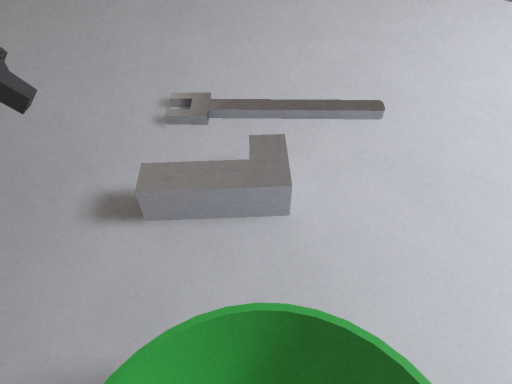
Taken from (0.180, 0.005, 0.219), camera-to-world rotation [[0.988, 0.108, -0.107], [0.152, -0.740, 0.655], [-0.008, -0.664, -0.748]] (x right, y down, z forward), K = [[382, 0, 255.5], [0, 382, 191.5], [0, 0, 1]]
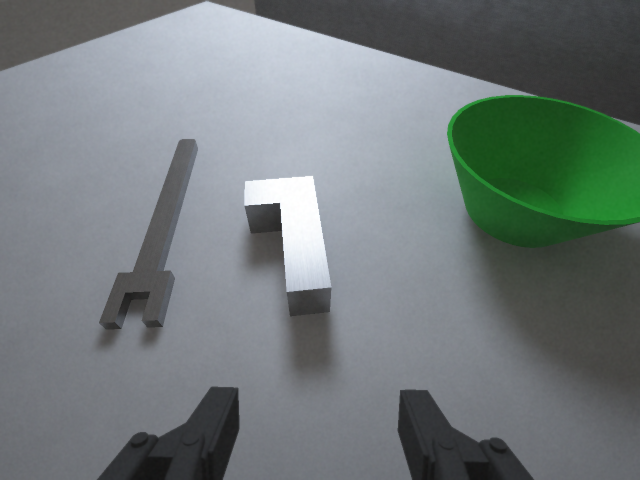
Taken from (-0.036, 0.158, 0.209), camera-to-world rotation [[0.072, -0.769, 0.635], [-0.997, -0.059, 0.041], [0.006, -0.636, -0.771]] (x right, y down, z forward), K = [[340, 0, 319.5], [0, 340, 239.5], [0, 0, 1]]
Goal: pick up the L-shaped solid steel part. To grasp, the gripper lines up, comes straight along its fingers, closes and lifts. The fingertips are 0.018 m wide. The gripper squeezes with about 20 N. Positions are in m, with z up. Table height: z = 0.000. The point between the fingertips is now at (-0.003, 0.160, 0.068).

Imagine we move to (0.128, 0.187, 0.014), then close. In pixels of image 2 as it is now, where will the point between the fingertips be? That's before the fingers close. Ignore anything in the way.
(296, 235)

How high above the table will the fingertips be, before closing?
0.014 m

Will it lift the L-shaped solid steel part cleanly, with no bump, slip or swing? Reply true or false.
true

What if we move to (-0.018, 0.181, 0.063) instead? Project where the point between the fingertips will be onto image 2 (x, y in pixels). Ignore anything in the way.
(259, 450)

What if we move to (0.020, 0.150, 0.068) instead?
(347, 352)

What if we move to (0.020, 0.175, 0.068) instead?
(289, 348)

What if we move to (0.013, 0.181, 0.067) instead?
(273, 365)
